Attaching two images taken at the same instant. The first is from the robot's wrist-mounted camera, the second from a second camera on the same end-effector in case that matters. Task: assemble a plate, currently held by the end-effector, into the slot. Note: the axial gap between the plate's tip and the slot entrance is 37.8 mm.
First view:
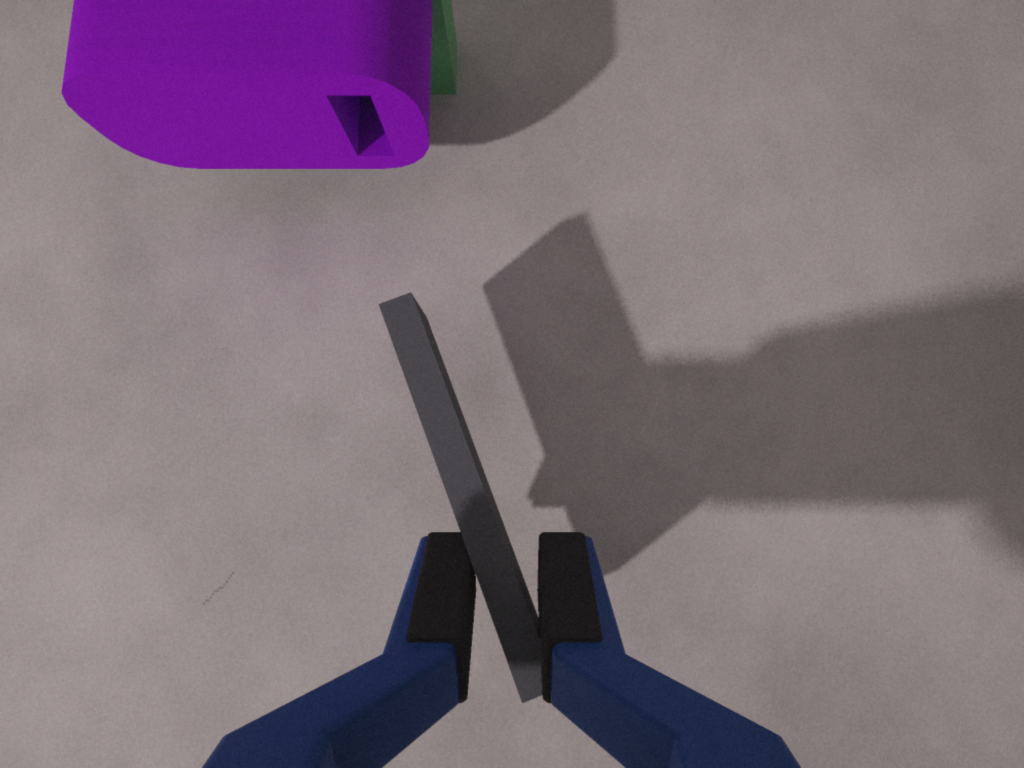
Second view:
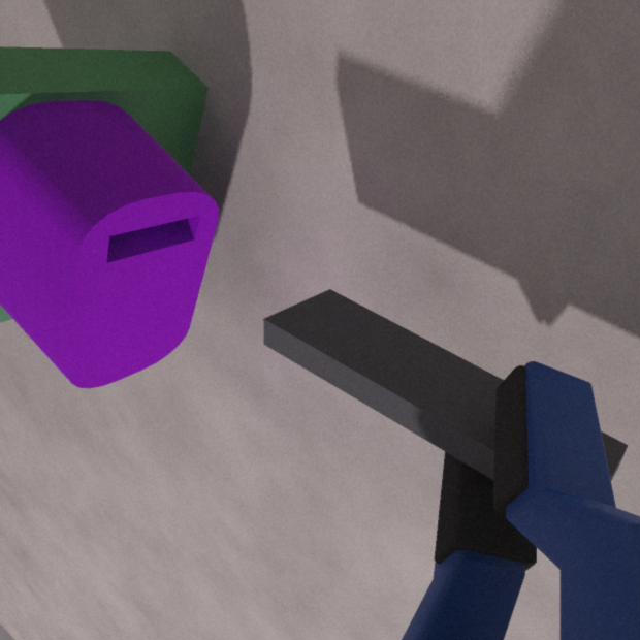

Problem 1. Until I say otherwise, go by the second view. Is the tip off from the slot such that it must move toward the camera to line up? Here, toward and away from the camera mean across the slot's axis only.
no

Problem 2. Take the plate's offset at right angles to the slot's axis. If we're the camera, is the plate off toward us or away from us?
toward us

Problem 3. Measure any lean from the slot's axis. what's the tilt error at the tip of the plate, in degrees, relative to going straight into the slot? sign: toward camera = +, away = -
-17°

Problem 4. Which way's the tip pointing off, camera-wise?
Away from the camera.

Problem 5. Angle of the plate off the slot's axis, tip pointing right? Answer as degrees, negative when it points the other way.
-12

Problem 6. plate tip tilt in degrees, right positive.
-12
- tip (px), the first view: (404, 310)
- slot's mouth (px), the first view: (363, 128)
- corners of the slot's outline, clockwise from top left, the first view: (326, 95), (370, 95), (394, 156), (357, 156)
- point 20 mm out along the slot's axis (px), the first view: (359, 217)
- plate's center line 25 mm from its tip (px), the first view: (444, 419)
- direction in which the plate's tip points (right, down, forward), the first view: [-0.36, -0.93, 0.12]
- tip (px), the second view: (298, 315)
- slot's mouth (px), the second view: (155, 238)
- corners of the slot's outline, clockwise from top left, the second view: (109, 236), (200, 215), (194, 239), (106, 263)
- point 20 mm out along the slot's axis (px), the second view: (211, 296)
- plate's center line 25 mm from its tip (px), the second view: (383, 362)
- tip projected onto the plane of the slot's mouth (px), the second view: (190, 205)
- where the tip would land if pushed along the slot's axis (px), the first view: (409, 147)
